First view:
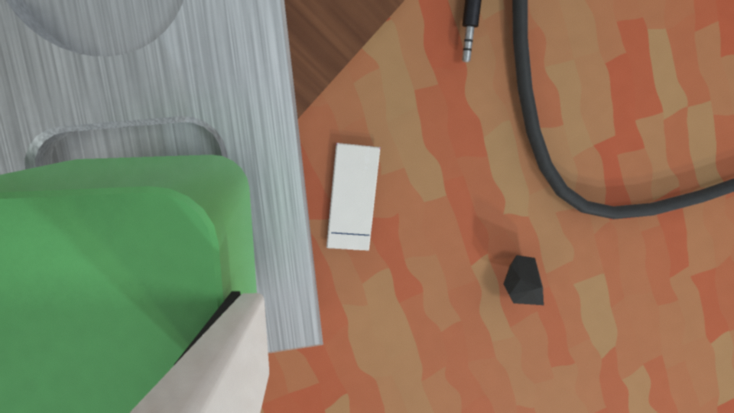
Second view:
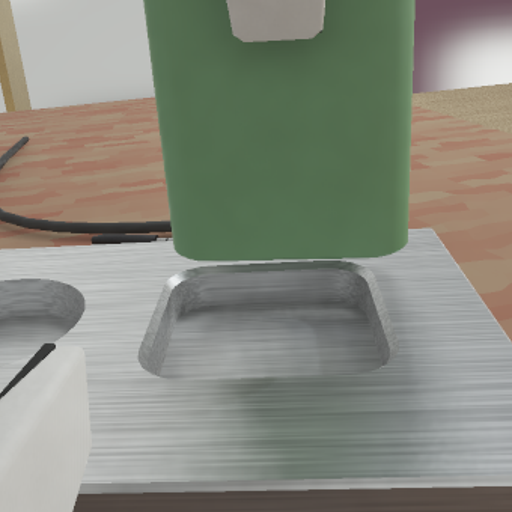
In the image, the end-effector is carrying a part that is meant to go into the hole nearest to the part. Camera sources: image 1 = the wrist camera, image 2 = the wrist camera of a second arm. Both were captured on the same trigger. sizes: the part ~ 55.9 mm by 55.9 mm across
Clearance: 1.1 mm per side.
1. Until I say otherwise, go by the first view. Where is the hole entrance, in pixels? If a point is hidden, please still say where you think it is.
[139, 215]
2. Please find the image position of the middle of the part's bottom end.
[156, 251]
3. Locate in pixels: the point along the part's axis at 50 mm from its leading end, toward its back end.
[88, 321]
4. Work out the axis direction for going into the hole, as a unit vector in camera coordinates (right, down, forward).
[-0.16, -0.19, 0.97]
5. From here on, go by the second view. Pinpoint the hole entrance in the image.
[267, 309]
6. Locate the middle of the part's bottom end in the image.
[291, 219]
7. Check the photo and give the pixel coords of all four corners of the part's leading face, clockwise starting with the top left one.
[208, 193], [384, 186], [409, 257], [170, 262]
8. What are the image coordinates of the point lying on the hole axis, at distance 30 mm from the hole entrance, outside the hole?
[260, 203]
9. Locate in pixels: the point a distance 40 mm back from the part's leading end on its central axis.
[284, 65]
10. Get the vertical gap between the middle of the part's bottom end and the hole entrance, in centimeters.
2.2 cm
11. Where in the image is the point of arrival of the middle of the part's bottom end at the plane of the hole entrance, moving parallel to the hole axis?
[294, 291]
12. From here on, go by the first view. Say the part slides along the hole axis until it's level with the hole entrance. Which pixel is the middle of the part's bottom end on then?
[174, 233]
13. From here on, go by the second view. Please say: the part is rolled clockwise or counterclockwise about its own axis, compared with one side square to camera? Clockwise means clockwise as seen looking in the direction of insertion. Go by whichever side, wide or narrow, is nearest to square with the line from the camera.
Clockwise
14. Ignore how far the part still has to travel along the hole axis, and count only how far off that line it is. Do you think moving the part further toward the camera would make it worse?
No
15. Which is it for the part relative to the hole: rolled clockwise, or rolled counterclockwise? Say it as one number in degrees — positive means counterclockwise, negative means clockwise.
-3.7
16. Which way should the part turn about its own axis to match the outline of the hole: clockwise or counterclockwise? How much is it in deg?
Counterclockwise, 3.7 degrees
